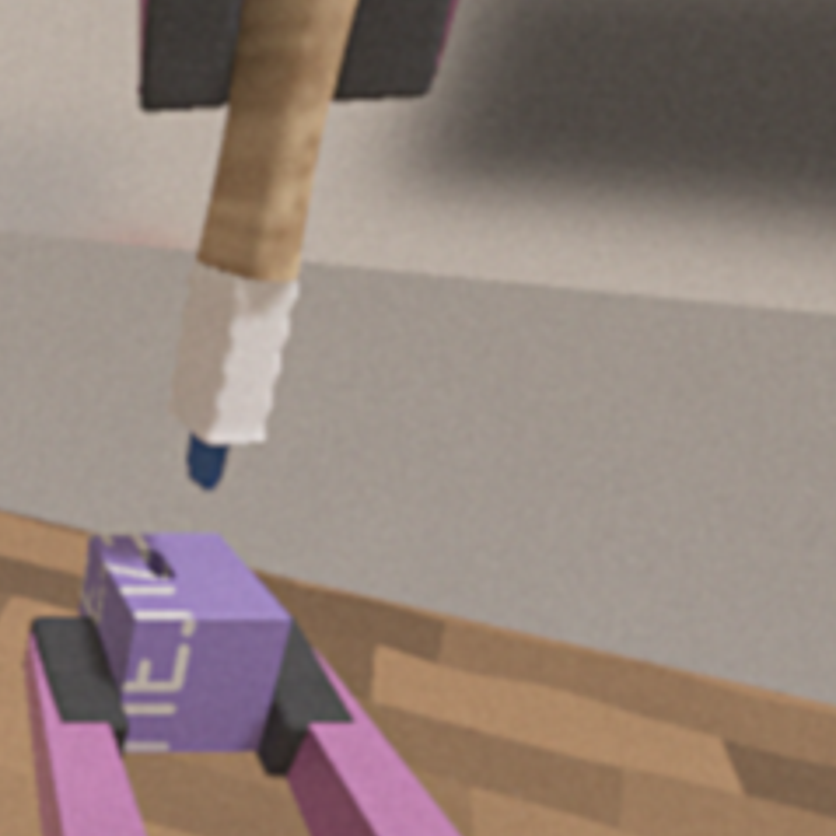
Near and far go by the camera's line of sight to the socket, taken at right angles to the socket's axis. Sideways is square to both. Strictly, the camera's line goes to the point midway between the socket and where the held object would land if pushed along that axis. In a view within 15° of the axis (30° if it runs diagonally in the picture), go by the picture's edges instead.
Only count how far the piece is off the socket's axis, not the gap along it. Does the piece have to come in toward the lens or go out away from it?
in
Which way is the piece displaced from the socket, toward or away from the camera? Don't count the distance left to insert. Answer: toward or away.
away
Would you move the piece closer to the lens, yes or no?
Yes
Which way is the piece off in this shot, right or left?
It's off to the right.
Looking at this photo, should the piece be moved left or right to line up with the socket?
It should be moved left.
